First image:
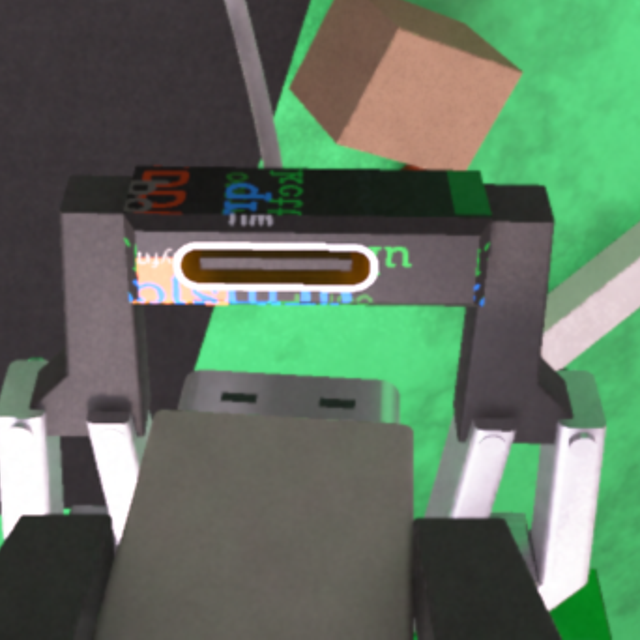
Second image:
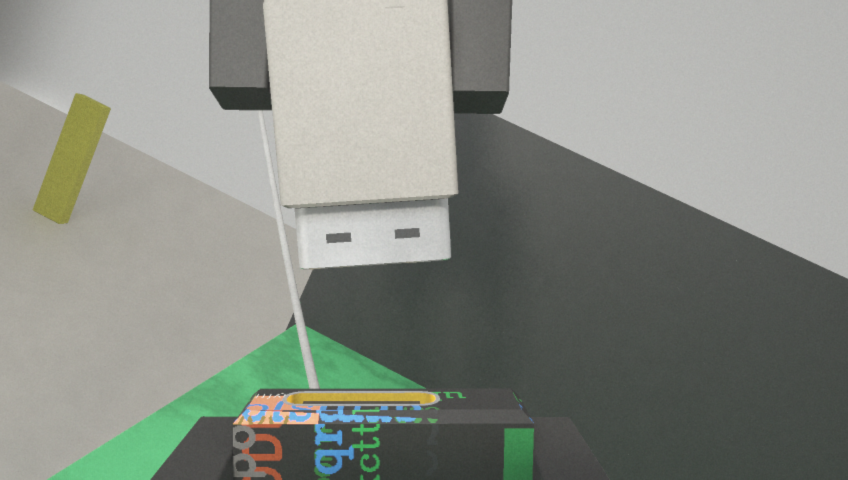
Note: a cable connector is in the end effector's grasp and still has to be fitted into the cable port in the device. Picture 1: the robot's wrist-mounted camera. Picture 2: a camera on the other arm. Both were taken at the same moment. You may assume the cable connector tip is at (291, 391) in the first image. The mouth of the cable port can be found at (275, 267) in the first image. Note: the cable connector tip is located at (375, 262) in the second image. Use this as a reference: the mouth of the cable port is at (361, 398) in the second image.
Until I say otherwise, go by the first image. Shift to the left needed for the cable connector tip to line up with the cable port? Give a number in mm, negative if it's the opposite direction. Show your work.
Leading end at (291, 391), cable port at (275, 267)
Gap along the axis ≈ 25.6 mm
Pushed straight in, it lands at (294, 278)
Its miss has a component of 18.5 px to the right
Scale that way ≈ 6.95 px/mm
Offset = 18.5 / 6.95 = 2.7 mm
So: +2.7
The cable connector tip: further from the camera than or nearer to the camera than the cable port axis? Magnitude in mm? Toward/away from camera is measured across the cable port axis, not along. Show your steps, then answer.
The first image: leading end at (291, 391), cable port at (275, 267)
The second image: leading end at (375, 262), cable port at (361, 398)
Let g be the gap along the axis, d the offset away from the first image's camera, and s the offset to the right in the first image
s ≈ 2.7 mm
In the first image it looks 15.5 mm out along the axis: 0.55 g + 0.84 d - 0.01 s = 15.5
In the second image it looks 23.5 mm out along the axis: 0.94 g - 0.33 d - 0.03 s = 23.5
Solving: g = 25.7 mm, d = 1.7 mm
So: further, 1.7 mm
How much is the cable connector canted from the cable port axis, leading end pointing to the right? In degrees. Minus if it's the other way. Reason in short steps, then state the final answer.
Leading end at (291, 391)
30 mm back along its center line: (266, 577)
If it were straight, that would be at (287, 575)
The difference has a component of 21.3 px to the left
At about 9.58 px/mm, that's 21.3 / 9.58 = 2.2 mm
Its back end leans asin(2.2 / 30) = 4° that way, so its leading end points to the right
So: +4
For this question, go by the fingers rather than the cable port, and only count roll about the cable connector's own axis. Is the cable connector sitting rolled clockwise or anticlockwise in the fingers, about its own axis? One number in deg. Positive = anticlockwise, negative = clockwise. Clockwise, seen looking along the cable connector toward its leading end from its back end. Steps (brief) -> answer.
Across its leading end, its midline runs from (185, 385) to (398, 397)
Square in the fingers, that would run from (185, 385) to (398, 397)
So it's rolled about 0°
So: 0
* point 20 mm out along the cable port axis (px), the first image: (272, 352)
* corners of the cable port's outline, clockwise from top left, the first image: (179, 247), (372, 249), (370, 286), (181, 284)
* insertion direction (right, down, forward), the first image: [0.00, -0.49, 0.87]
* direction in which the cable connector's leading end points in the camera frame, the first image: [0.07, -0.51, 0.86]
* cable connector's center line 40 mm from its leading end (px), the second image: (359, 33)
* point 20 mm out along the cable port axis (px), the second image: (361, 291)
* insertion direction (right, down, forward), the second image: [-0.01, 1.00, 0.10]
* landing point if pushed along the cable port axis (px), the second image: (375, 401)
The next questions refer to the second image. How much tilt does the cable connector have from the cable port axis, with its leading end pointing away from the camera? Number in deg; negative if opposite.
+1
